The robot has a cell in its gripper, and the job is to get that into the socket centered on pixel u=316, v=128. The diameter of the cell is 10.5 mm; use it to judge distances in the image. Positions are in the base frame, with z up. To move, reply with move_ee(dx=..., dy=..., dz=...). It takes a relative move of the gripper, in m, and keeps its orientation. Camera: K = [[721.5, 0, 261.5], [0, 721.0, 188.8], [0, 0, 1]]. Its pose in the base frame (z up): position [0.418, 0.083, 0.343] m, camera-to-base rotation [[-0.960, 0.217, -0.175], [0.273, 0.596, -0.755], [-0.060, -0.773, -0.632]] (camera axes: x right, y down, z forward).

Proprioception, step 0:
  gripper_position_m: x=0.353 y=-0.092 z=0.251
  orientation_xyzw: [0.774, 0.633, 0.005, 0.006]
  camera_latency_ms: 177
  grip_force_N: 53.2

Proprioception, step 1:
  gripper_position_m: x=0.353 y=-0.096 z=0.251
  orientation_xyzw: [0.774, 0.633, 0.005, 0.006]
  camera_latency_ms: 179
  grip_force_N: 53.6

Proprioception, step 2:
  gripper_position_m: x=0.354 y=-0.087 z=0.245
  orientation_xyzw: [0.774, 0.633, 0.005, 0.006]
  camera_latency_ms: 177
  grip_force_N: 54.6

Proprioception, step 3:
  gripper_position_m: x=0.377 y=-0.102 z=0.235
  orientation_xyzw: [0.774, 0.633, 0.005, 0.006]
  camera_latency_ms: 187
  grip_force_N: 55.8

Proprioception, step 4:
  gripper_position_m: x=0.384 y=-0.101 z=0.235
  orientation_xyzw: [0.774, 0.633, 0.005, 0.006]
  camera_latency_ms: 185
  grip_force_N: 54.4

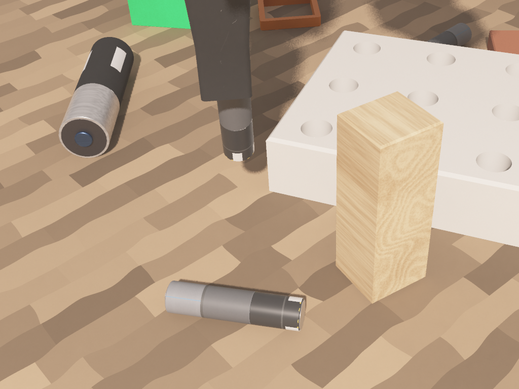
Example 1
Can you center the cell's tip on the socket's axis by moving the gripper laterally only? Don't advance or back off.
move_ee(dx=-0.034, dy=-0.018, dz=0.000)
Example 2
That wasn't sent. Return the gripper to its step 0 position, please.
move_ee(dx=-0.031, dy=0.009, dz=0.016)
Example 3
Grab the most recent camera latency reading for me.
185 ms
